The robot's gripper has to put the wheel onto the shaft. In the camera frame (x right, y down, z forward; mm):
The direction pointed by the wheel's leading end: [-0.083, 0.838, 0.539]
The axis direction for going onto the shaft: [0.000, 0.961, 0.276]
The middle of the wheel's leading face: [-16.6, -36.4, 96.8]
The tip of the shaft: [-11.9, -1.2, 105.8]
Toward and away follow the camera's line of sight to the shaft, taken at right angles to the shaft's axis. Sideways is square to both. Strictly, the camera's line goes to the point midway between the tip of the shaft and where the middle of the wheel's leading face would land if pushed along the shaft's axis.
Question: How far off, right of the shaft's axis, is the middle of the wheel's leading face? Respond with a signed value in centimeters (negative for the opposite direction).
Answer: -0.5
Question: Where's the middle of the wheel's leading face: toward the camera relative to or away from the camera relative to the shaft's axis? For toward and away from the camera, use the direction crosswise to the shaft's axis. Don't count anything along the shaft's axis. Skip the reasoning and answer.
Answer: away
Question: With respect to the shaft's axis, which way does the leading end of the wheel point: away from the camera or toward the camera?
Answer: away
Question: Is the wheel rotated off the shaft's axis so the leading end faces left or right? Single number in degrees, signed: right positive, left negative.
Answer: -2
